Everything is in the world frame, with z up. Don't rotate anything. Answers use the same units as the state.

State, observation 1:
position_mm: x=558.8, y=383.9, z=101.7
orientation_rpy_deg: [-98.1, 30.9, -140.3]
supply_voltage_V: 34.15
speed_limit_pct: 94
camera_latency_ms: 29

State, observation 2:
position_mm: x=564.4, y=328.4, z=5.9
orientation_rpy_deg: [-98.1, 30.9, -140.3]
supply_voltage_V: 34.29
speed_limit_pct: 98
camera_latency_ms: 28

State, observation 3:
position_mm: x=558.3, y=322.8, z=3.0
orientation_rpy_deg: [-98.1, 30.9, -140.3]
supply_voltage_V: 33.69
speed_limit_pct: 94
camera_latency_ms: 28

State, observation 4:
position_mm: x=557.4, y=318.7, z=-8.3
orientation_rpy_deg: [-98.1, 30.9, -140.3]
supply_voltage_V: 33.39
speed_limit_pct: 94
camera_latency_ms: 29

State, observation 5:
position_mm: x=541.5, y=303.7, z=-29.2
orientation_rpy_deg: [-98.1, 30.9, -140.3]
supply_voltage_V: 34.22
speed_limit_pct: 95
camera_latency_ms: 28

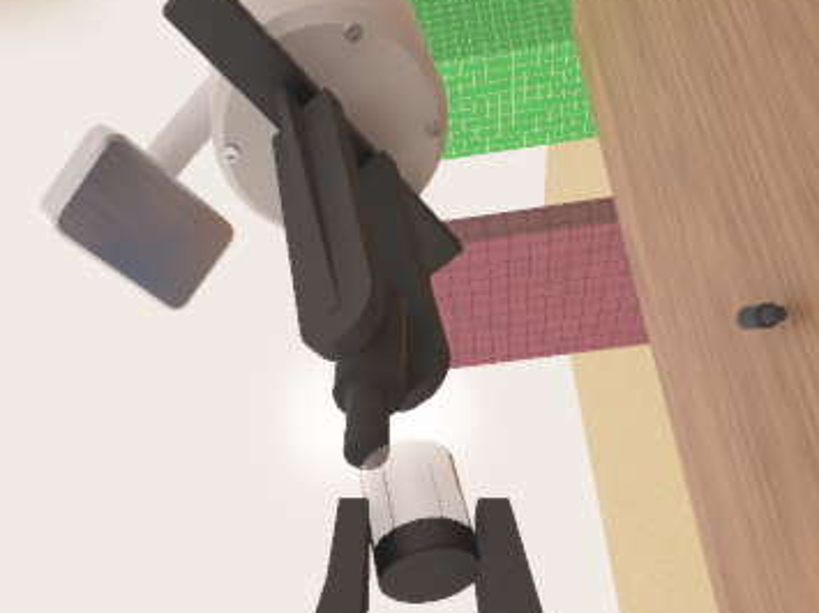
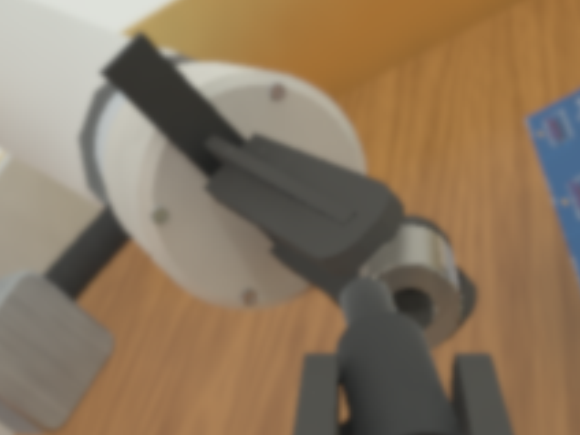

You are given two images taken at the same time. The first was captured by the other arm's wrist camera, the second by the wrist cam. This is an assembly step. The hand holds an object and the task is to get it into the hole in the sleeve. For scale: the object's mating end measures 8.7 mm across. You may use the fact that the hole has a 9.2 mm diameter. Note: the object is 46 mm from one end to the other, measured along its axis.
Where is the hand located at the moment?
x=541.5, y=303.7, z=-29.2
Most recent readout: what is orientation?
[-98.1, 30.9, -140.3]
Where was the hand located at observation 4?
x=557.4, y=318.7, z=-8.3
